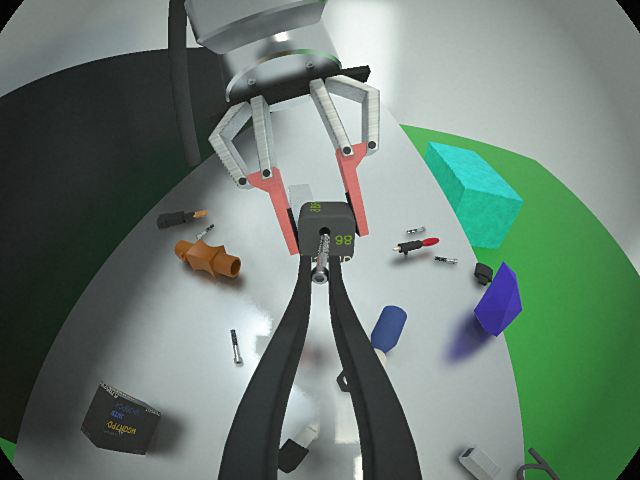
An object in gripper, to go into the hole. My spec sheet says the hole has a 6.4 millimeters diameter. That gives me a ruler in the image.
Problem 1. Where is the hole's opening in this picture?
(324, 232)
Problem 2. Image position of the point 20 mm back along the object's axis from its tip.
(322, 260)
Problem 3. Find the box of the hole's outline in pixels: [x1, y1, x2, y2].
[318, 227, 330, 237]
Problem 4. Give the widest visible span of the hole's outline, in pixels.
12
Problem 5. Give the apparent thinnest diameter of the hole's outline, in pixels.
10
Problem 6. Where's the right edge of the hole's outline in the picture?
(330, 232)
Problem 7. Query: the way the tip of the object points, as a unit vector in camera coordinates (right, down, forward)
[0.10, -0.55, 0.83]
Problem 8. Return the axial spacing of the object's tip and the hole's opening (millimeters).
2
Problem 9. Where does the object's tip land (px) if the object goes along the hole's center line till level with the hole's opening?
(325, 235)
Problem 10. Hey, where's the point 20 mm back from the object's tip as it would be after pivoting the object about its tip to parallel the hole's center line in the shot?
(326, 257)
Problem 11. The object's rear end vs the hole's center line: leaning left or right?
Left
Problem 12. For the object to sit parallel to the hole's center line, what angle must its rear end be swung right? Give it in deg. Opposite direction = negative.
+5.7
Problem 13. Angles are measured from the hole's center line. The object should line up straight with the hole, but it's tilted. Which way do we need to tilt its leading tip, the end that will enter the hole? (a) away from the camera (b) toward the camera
a
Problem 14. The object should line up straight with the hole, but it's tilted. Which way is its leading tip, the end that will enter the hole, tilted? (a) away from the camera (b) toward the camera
b
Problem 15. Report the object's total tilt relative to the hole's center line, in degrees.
6.7
